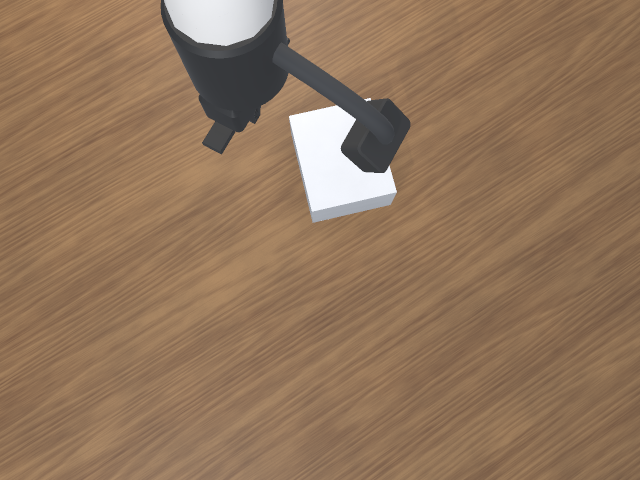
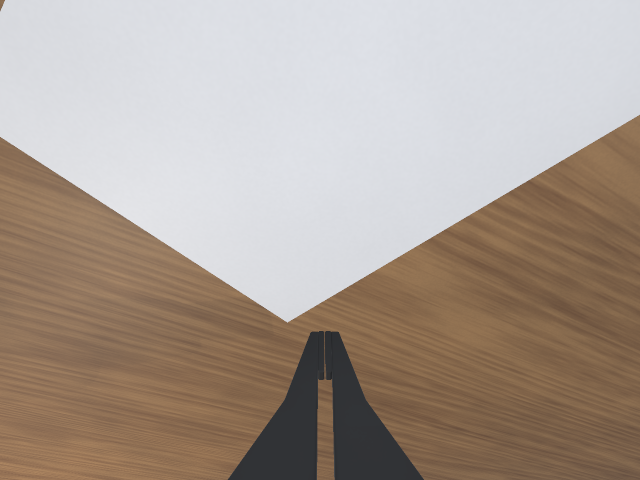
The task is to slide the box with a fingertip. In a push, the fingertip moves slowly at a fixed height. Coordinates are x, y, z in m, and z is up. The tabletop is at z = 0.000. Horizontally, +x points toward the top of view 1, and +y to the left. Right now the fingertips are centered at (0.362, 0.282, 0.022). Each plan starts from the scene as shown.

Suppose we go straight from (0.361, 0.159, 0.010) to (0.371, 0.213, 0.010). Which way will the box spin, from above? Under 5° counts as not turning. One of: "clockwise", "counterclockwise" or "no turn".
counterclockwise

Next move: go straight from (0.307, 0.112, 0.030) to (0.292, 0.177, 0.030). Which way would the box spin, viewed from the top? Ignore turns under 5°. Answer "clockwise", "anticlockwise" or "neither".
clockwise

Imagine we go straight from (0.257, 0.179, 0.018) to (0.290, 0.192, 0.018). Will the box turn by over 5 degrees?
No.

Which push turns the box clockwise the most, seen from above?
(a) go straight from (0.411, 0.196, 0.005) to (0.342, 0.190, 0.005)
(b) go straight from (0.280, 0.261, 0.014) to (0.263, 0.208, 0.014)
(a)

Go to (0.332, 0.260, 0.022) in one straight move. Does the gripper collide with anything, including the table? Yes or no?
No
